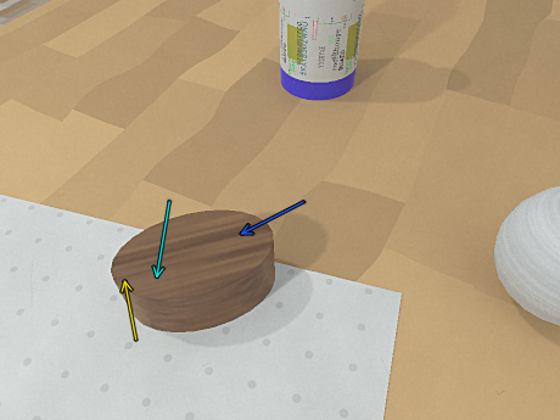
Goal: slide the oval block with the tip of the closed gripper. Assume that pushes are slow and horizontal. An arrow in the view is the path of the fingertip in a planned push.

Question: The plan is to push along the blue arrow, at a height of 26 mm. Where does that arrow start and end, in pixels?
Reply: From (303, 201) to (241, 233)

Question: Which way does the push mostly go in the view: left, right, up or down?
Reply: left

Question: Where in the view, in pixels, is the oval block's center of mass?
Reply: (199, 270)

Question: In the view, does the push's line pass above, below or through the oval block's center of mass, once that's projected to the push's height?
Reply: Through it

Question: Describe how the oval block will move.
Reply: It slides along with almost no turn.
